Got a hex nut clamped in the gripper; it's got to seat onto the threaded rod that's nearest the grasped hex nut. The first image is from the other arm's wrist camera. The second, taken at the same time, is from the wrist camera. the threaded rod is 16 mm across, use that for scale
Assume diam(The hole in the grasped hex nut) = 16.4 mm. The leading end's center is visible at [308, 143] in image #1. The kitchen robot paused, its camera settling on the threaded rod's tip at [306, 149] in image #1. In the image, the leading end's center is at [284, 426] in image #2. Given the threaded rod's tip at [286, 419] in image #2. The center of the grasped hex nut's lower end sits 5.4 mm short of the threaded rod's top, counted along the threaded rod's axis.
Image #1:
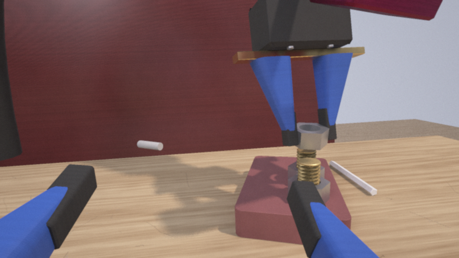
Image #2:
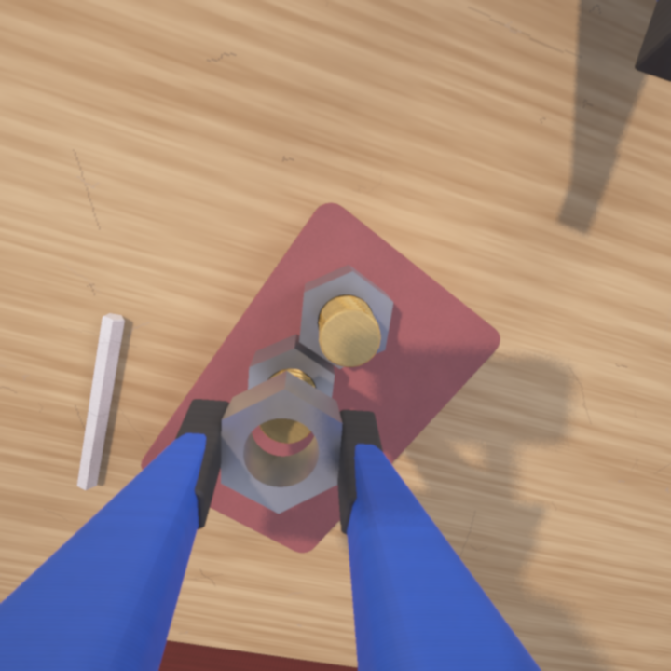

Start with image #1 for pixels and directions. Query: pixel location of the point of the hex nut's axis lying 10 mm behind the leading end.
[309, 131]

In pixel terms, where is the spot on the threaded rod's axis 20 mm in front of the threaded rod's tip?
[307, 125]

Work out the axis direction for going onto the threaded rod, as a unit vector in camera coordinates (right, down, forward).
[0.04, 0.98, 0.21]

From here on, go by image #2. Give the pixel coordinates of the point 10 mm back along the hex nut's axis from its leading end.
[282, 445]

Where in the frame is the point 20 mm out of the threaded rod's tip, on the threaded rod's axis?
[280, 468]

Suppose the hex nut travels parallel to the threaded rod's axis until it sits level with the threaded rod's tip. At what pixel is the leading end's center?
[285, 415]

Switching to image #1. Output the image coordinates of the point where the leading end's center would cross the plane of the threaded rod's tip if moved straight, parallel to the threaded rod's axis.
[307, 149]

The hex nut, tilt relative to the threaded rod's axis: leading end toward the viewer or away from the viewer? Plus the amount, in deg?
away, 6.9°

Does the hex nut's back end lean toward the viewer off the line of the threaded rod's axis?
yes

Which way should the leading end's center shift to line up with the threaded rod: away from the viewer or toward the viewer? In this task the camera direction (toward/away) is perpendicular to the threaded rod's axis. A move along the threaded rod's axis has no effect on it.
away

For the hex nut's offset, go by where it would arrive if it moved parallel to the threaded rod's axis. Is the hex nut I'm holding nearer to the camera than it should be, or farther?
It's nearer than it should be.

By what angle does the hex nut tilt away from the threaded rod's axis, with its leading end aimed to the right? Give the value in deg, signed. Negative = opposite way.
-2.9

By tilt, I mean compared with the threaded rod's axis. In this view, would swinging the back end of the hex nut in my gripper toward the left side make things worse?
No

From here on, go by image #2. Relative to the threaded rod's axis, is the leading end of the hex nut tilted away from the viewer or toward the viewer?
away

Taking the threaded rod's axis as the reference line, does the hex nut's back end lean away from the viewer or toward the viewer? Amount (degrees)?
toward, 7.4°

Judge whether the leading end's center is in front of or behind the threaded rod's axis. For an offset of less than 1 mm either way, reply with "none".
in front

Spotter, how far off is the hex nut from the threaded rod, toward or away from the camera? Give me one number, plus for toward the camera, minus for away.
+1.4 mm
